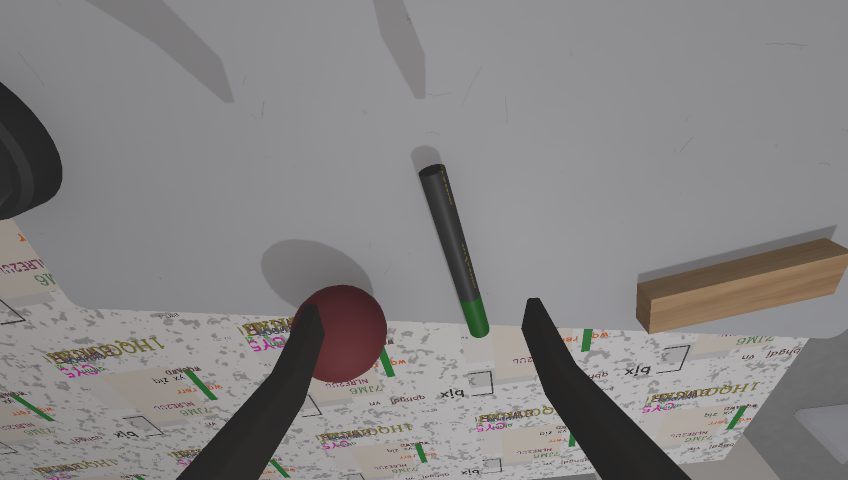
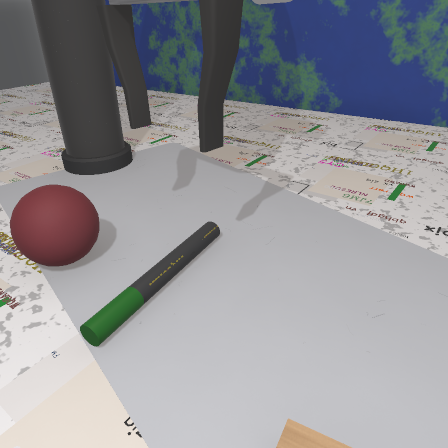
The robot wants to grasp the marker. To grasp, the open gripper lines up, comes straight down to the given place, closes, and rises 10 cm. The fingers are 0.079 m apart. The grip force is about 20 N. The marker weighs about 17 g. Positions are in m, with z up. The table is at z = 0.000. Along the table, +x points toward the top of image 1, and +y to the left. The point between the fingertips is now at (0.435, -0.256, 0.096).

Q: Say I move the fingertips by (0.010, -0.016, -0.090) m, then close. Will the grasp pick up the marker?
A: Yes.

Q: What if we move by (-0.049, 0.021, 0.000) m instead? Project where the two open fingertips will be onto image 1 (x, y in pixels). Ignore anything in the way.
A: (294, 393) and (461, 388)

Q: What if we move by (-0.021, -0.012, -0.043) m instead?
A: (369, 287) and (516, 283)

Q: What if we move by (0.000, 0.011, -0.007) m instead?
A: (299, 307) and (492, 301)

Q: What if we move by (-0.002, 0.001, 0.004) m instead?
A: (316, 332) and (523, 326)

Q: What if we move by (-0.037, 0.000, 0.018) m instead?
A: (326, 418) and (520, 412)

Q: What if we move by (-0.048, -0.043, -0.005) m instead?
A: (429, 381) and (592, 376)

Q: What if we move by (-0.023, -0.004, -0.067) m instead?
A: (362, 264) and (492, 260)

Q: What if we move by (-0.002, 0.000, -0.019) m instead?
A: (332, 292) and (511, 287)
